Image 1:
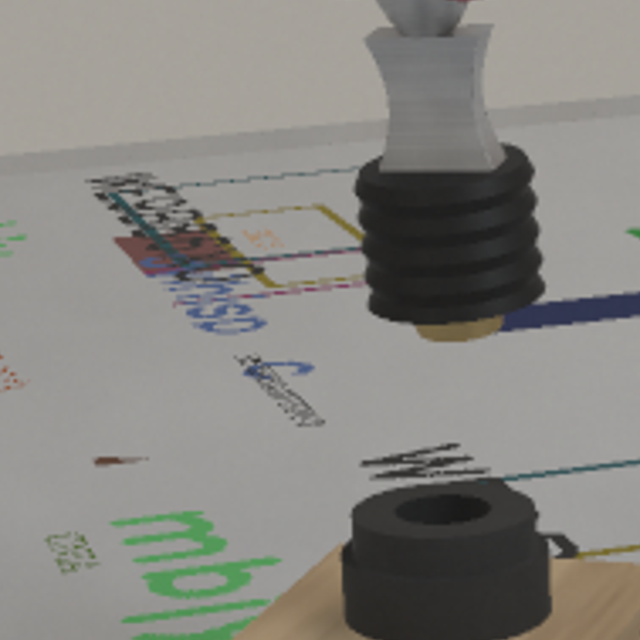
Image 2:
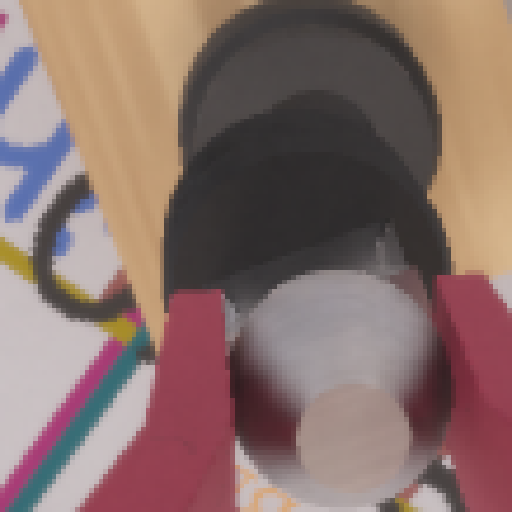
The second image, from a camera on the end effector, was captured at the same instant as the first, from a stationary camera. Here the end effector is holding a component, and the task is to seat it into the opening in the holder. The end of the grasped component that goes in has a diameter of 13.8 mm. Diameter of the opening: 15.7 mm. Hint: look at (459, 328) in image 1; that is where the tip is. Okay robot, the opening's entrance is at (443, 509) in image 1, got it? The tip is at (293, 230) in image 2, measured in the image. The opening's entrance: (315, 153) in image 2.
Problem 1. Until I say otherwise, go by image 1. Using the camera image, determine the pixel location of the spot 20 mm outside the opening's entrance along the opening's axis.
(437, 388)
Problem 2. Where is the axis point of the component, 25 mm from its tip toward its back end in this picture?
(443, 174)
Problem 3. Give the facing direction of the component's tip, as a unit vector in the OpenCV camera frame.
[0.11, 0.94, 0.34]
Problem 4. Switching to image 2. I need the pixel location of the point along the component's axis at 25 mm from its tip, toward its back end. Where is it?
(308, 283)
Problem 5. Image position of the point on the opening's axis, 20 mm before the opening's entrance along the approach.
(328, 199)
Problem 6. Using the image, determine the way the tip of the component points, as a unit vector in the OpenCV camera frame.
[0.01, -0.20, 0.98]
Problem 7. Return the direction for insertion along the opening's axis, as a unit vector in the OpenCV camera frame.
[0.00, -0.30, 0.95]
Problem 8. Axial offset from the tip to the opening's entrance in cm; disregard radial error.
3.03 cm
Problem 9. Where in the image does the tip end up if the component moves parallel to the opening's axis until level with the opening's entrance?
(277, 156)
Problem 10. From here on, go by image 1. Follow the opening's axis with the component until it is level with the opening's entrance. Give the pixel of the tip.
(467, 513)
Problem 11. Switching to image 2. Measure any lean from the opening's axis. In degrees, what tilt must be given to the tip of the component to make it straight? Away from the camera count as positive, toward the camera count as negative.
-6°
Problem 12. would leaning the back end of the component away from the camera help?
yes
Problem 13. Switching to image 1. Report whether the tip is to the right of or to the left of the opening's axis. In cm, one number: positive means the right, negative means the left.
0.39
